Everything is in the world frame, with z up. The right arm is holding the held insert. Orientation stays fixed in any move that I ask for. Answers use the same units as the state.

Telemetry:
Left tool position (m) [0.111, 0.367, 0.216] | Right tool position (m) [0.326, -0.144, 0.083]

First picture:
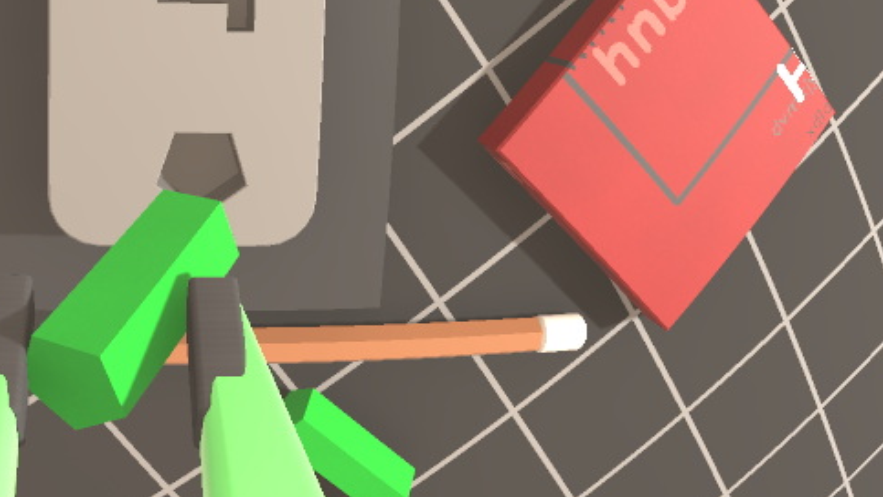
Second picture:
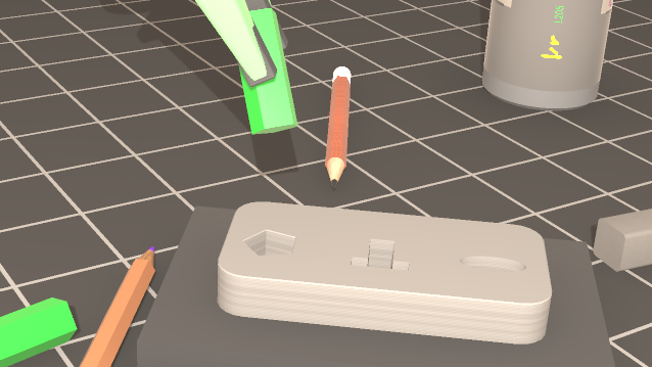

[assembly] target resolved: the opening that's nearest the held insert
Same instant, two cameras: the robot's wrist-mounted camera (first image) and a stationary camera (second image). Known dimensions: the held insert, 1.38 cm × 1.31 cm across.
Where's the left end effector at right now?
[0.111, 0.367, 0.216]
